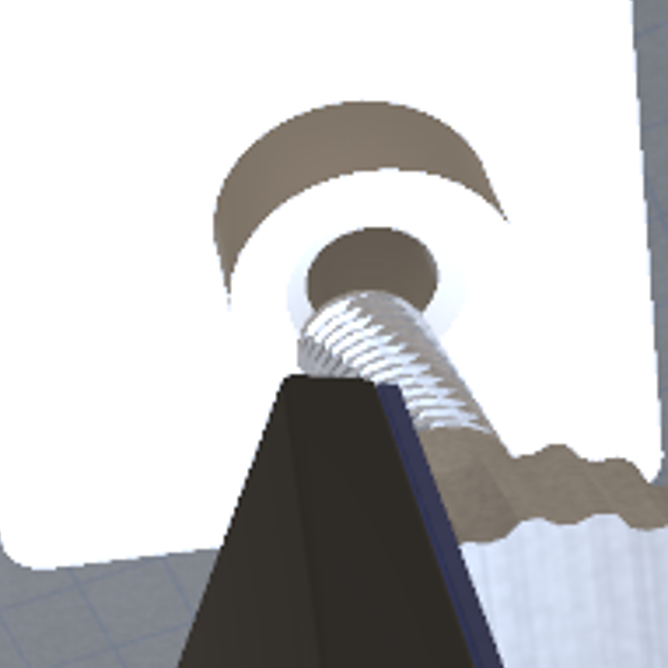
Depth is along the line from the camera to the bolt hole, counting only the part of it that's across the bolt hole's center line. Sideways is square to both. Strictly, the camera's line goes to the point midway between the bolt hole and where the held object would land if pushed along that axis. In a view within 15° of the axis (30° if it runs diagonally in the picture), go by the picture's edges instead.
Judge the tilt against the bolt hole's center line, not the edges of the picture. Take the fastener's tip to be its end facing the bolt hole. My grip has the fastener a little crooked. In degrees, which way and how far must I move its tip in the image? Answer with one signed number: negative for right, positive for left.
-7°

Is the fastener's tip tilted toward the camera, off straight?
No.

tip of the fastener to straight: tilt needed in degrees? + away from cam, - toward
-3°

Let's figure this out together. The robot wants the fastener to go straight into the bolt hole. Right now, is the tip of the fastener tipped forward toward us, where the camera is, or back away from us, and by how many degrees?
Back away from us, 3 degrees.

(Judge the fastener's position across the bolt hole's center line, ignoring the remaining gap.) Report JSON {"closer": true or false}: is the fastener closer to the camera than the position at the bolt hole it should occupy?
{"closer": true}

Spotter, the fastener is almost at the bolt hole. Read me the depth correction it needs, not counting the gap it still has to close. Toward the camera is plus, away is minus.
-7.9 mm

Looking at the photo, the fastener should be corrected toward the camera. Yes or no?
No

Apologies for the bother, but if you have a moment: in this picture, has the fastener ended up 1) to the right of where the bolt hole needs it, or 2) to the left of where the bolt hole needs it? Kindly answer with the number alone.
2

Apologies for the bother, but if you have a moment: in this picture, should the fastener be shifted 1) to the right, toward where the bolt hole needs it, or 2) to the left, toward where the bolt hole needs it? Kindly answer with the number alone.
1
